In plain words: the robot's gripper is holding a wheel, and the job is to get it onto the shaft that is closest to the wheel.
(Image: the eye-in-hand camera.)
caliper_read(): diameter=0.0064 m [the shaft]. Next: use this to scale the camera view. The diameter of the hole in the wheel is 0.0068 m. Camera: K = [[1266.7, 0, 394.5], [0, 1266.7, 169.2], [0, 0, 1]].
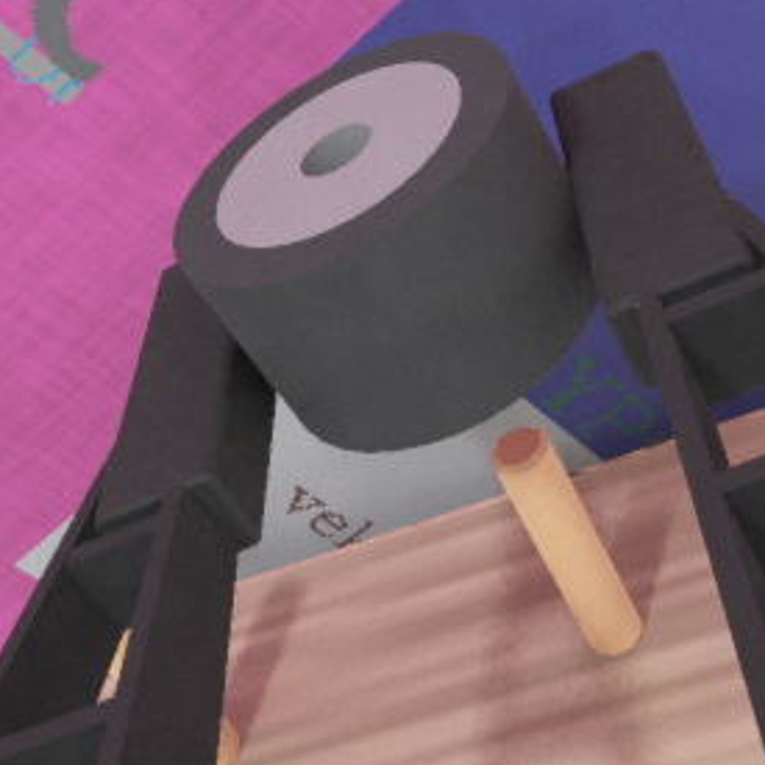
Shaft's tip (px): (517, 445)
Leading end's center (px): (446, 318)
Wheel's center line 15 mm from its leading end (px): (366, 196)
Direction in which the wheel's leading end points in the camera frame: [0.47, 0.75, 0.47]
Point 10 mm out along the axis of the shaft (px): (481, 377)
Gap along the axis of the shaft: 22.3 mm
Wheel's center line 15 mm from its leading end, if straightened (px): (378, 190)
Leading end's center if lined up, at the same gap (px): (433, 286)
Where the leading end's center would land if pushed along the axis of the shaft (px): (532, 481)
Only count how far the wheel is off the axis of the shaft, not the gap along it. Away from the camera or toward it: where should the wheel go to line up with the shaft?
Away from it
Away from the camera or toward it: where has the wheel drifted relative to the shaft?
Toward it
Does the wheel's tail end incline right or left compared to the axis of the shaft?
Left
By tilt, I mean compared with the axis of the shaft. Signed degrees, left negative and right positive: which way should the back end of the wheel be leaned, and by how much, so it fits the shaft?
+4°
